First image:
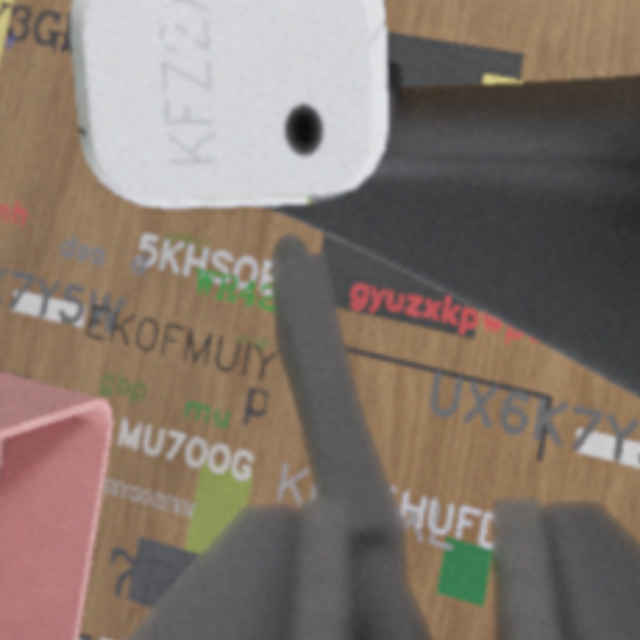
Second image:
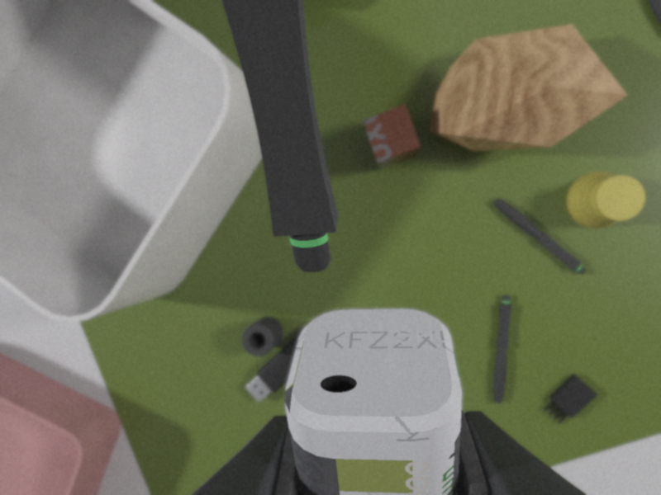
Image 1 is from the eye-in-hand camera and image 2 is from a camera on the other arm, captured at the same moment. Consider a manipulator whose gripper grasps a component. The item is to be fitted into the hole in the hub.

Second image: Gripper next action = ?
Tilt the component's tail end 3 degrees right and 8 degrees farther from the camera, pivoting on its tip. Shift the component 1 mm right and 1 mm closer to the camera. Then slide it straight in.
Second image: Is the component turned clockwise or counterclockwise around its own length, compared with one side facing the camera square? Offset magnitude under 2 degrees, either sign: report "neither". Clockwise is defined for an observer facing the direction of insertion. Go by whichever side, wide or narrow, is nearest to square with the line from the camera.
clockwise
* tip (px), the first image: (289, 254)
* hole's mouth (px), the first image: (304, 130)
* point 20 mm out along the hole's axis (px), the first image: (303, 271)
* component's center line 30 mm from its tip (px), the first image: (373, 586)
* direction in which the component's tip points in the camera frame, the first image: [-0.14, -0.35, 0.93]
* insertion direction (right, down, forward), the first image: [0.00, -0.33, 0.94]
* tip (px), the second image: (314, 266)
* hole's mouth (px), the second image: (338, 383)
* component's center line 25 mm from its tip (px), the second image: (266, 9)
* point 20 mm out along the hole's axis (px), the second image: (322, 230)
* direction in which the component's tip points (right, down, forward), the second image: [0.13, 0.82, 0.56]
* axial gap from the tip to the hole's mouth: 15 mm
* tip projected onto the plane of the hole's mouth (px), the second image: (327, 378)
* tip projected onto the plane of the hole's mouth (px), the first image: (291, 148)
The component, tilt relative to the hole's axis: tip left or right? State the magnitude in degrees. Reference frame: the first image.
left, 8 degrees
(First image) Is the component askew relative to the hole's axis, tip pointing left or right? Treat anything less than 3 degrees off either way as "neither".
left
